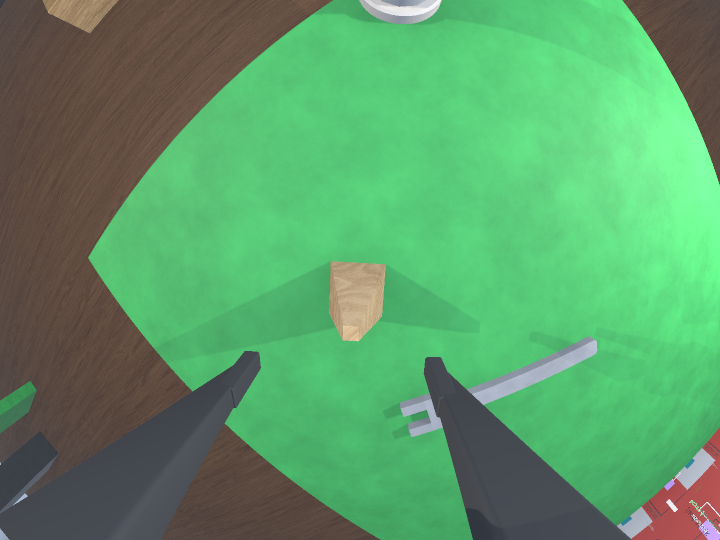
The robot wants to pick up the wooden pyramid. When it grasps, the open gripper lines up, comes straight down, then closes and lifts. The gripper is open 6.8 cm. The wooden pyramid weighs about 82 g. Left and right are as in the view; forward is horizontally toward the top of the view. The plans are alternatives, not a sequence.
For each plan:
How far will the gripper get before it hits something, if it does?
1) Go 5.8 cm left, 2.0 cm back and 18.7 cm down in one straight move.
About 9.8 cm
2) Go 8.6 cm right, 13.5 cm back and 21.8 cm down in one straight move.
About 24.7 cm
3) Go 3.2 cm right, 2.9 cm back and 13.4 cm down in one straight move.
About 11.0 cm
